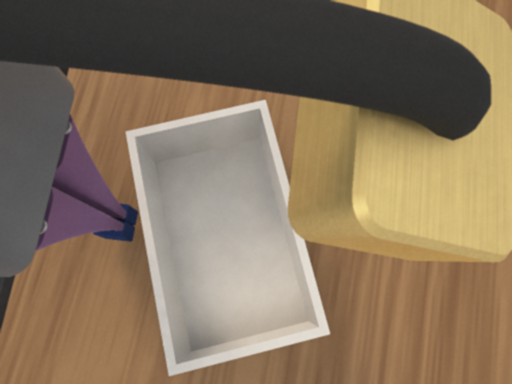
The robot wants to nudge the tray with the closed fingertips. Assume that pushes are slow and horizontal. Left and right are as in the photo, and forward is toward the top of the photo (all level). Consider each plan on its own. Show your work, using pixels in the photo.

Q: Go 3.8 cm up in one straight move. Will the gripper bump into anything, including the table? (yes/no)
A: Path of the gripper's tip: (121, 224) to (95, 211)
Height above the table: 0.8 cm to 4.6 cm
Nothing is in the way.
Answer: no

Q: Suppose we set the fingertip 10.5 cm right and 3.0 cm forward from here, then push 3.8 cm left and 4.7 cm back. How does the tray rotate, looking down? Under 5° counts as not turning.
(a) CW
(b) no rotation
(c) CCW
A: Center of mass: (225, 234)
Path: (301, 174) to (237, 255)
Looking along the push, its line passes 1.1 cm left of the center of mass.
Pushing on the left turns it clockwise.
Answer: a

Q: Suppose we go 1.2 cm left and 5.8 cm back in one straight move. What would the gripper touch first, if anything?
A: Path of the gripper's tip: (121, 224) to (90, 331)
Height above the table: 0.8 cm to 0.8 cm
Nothing is in the way.
Answer: Nothing

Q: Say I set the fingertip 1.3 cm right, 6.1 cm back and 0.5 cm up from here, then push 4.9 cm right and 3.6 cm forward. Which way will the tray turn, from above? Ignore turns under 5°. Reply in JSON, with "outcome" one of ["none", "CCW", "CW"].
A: Center of mass: (225, 234)
Path: (132, 337) to (226, 268)
Looking along the push, its line passes 1.5 cm right of the center of mass.
Pushing on the right turns it counterclockwise.
Answer: {"outcome": "CCW"}

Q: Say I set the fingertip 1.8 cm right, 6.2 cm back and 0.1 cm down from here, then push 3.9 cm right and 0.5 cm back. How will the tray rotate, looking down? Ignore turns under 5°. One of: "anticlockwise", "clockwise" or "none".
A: Center of mass: (225, 234)
Path: (145, 338) to (218, 348)
Looking along the push, its line passes 6.0 cm right of the center of mass.
Pushing on the right turns it counterclockwise.
Answer: anticlockwise
